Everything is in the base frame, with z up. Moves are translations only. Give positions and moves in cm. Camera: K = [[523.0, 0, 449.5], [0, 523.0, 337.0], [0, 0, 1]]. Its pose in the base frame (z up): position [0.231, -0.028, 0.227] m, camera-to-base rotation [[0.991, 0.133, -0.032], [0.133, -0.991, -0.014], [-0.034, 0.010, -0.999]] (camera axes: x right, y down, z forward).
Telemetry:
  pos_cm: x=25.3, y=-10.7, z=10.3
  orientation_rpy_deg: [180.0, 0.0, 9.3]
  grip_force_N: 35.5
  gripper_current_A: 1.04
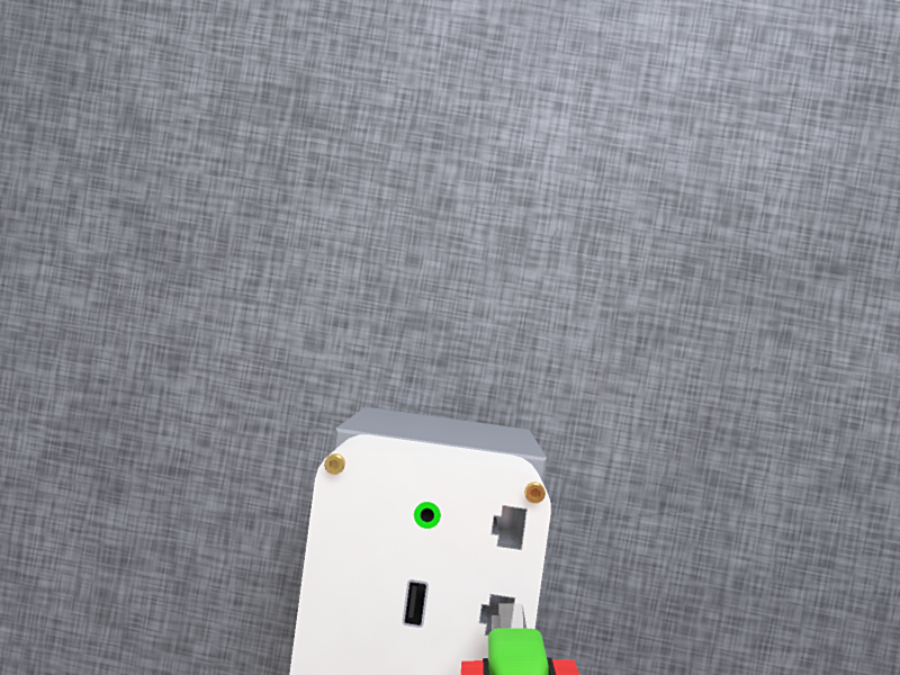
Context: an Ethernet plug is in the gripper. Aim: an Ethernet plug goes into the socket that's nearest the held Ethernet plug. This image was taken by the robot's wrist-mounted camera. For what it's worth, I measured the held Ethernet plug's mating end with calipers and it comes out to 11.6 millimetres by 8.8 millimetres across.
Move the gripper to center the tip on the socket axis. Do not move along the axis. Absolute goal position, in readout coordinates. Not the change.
x=25.1, y=-11.0, z=10.3

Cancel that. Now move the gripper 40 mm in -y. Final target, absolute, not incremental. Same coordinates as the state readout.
x=25.3, y=-14.7, z=10.3

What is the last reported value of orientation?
[180.0, 0.0, 9.3]
